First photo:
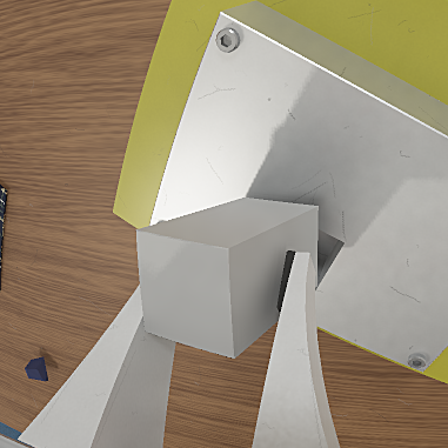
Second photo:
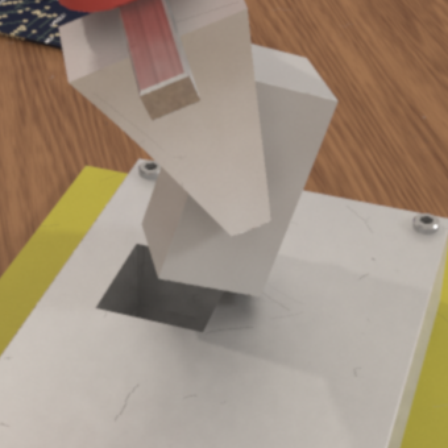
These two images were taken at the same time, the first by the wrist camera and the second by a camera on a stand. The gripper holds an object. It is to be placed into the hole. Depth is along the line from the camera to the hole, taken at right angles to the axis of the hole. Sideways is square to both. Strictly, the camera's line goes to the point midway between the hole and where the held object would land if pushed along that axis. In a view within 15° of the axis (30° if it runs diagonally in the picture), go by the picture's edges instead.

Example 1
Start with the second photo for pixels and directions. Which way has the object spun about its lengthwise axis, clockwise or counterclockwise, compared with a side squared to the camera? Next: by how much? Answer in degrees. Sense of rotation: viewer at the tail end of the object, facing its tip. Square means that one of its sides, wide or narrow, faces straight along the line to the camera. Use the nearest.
21° counterclockwise
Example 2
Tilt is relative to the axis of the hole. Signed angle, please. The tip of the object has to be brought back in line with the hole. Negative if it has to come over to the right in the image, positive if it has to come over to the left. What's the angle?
-18°
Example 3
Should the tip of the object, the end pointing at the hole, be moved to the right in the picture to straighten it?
Yes
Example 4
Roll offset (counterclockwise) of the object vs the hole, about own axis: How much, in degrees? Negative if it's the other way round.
29
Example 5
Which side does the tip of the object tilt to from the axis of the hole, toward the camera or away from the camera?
Toward
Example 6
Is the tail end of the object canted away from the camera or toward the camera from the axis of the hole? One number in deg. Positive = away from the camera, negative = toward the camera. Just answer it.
10
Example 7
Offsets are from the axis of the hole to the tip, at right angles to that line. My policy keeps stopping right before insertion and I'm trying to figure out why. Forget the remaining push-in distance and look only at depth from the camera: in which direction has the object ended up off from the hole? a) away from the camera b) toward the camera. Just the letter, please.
a
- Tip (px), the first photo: (280, 241)
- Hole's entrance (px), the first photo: (292, 251)
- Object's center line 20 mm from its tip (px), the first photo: (246, 259)
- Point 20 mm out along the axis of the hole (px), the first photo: (272, 293)
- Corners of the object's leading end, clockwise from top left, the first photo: (244, 197), (318, 205), (317, 285), (245, 273)
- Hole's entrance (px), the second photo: (168, 285)
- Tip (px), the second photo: (199, 260)
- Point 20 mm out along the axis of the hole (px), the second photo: (167, 213)
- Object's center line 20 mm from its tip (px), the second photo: (228, 182)
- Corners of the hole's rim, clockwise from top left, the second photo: (136, 243), (237, 264), (202, 332), (95, 308)
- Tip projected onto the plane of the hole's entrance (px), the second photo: (199, 278)
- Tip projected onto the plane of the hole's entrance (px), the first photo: (285, 231)
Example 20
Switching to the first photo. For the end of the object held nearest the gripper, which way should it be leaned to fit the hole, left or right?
right
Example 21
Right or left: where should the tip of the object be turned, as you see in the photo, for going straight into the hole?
left
